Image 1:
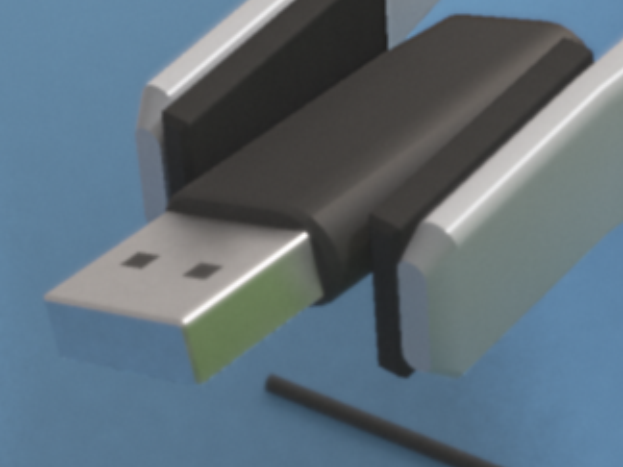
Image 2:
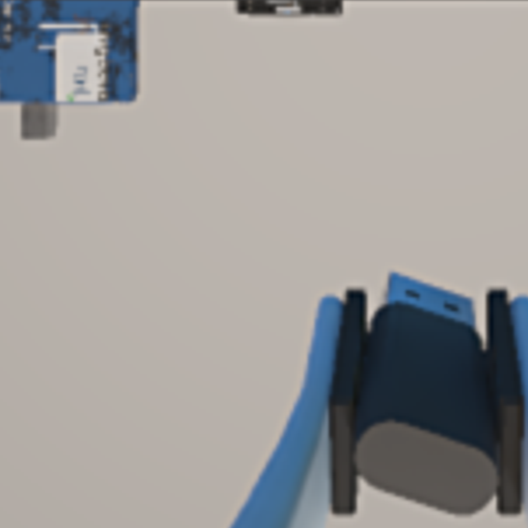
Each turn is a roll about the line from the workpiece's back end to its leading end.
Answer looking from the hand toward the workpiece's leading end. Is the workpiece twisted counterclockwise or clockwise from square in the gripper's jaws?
Clockwise
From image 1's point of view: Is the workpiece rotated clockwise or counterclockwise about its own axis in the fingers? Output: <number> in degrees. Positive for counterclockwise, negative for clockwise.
19
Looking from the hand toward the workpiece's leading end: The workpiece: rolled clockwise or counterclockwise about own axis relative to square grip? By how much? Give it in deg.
19° clockwise
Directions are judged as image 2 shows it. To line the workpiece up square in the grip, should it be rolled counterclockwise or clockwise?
Counterclockwise
